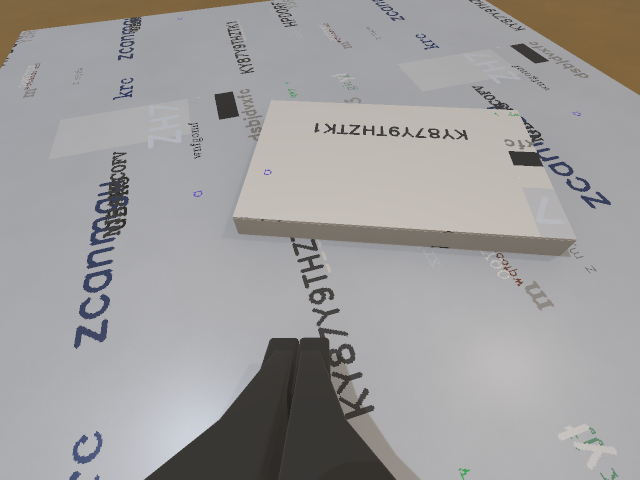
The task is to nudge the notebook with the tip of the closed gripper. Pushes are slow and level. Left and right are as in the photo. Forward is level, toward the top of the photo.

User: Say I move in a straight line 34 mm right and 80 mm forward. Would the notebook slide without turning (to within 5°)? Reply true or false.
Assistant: true

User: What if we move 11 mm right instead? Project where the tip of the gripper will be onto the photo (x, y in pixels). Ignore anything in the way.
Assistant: [332, 365]
